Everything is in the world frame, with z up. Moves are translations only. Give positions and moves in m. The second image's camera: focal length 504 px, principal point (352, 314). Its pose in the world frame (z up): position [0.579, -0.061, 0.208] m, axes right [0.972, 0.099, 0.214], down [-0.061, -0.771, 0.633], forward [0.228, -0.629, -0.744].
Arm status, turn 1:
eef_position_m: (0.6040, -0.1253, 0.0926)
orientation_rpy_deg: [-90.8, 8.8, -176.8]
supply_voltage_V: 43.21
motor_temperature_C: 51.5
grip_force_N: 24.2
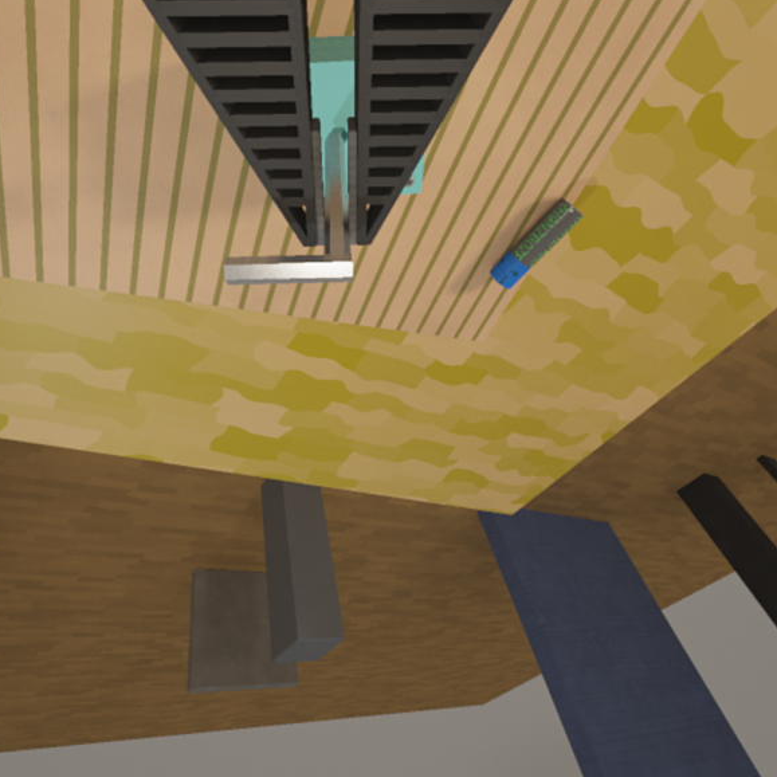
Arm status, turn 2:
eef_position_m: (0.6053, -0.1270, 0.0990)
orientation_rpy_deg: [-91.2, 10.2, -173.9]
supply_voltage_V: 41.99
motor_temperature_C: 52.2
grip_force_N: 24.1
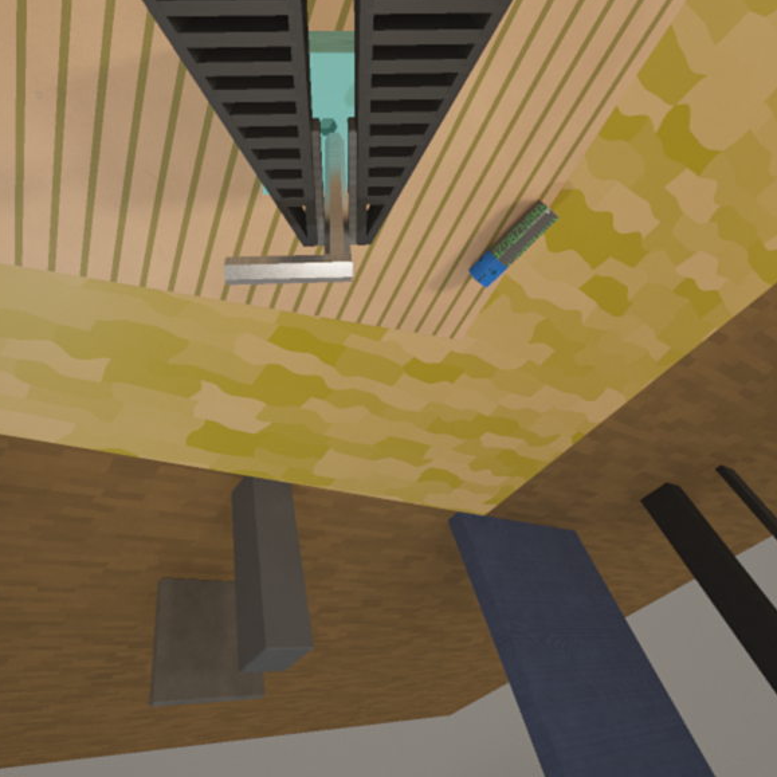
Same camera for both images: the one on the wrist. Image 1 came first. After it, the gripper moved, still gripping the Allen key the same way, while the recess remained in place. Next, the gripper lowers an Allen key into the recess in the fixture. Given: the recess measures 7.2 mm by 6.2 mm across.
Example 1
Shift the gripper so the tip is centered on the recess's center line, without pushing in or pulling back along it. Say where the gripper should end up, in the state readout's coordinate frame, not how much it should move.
(0.6053, -0.1269, 0.0990)
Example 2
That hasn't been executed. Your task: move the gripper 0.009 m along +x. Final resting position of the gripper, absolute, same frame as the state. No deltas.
(0.6143, -0.1270, 0.0990)
